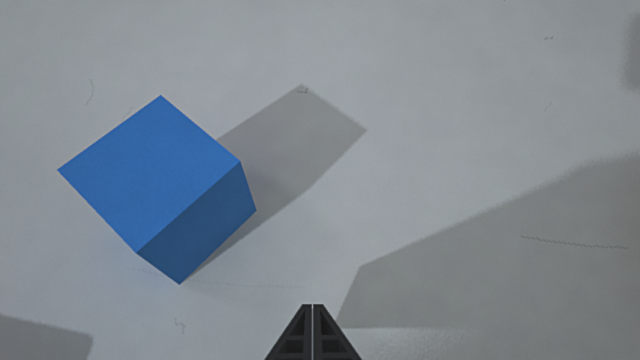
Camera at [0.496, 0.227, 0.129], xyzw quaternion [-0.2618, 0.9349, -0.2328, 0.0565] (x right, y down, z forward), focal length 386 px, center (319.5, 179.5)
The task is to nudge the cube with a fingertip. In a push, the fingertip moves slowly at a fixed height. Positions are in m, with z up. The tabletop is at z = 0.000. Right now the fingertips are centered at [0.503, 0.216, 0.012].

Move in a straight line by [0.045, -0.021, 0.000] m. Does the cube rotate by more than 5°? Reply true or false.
true
